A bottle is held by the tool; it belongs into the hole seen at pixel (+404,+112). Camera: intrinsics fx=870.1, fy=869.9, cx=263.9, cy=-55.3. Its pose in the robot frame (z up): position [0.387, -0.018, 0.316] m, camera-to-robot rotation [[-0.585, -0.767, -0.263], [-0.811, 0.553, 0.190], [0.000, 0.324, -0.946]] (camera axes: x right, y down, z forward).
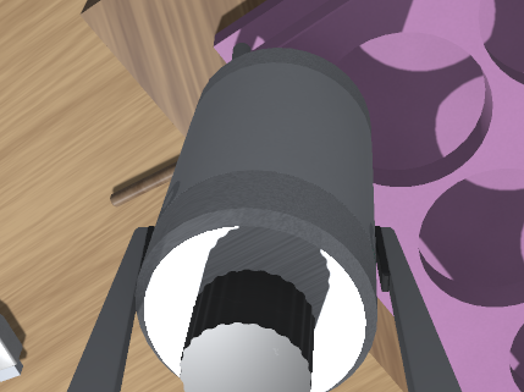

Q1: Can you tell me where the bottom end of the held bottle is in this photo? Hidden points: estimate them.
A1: (283, 123)

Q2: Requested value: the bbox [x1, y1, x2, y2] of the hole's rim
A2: [317, 32, 492, 187]

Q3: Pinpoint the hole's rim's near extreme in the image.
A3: (393, 33)

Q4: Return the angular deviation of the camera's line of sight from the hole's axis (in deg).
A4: 31

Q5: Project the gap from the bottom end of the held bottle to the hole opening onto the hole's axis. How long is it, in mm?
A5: 5 mm

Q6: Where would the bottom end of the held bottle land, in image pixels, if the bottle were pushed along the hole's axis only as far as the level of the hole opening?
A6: (282, 113)

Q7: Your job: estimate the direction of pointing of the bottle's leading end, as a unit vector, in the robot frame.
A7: [-0.06, -0.08, -1.00]

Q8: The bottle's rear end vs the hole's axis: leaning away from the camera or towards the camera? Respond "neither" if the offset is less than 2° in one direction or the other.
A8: neither

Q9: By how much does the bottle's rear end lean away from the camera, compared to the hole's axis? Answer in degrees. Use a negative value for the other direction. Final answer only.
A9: -1

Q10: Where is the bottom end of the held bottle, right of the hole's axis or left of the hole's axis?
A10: Left

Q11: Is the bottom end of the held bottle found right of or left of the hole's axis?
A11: Left

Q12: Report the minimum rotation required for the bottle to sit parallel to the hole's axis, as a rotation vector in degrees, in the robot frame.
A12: [4, -3, 0]

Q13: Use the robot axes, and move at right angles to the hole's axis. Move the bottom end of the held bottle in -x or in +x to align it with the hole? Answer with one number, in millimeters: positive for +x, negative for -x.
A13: -17

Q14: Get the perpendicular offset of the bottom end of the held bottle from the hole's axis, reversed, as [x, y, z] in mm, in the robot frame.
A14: [-17.1, -24.2, 0.0]

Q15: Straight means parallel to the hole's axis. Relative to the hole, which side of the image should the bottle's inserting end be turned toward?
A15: Left

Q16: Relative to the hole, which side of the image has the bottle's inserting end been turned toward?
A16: Right
